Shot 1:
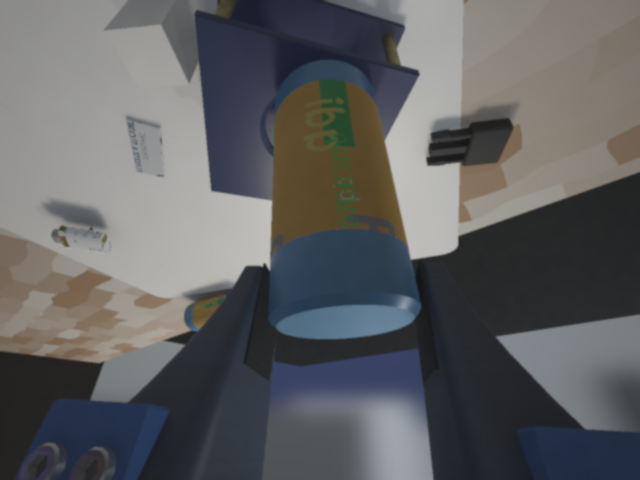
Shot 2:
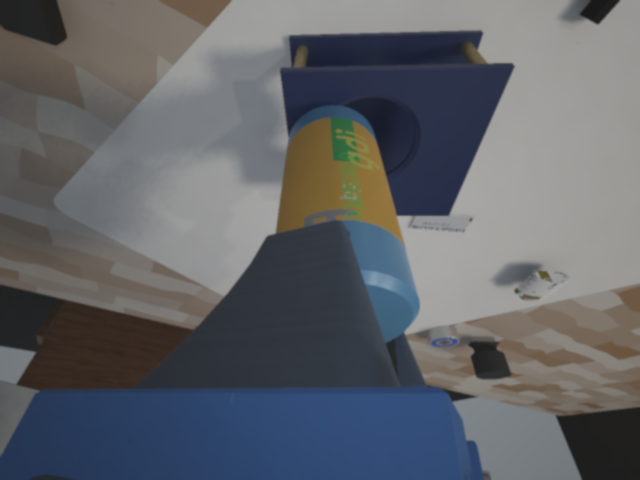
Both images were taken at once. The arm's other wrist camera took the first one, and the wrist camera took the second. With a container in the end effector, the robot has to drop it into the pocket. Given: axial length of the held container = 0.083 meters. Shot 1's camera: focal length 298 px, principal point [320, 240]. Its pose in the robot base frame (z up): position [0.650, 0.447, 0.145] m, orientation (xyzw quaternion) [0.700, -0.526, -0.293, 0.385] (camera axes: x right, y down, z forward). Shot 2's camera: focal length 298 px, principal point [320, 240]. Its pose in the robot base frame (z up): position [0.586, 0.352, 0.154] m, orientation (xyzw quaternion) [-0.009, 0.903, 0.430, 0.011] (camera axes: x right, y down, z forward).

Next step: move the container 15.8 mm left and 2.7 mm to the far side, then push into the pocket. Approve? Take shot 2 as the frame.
Not yet. That move goes the wrong way. Swing the container's tail end 3° left and 4° to the far side, pivoting on its leading end. Move the container 15.8 mm right and 2.7 mm to the far side. Then guide it straight in.
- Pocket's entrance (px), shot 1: [312, 135]
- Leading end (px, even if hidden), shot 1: [324, 106]
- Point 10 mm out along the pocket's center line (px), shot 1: [312, 151]
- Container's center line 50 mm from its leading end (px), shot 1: [334, 215]
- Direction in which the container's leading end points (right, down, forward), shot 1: [-0.05, -0.87, 0.49]
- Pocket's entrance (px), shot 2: [367, 146]
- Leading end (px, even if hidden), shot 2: [331, 147]
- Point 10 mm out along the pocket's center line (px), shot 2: [369, 159]
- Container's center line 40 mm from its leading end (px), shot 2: [335, 207]
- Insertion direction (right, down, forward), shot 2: [0.03, -0.78, 0.63]
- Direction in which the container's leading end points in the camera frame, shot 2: [-0.01, -0.73, 0.68]
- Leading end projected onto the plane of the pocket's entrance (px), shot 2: [331, 144]
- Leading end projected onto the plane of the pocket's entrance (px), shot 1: [324, 102]
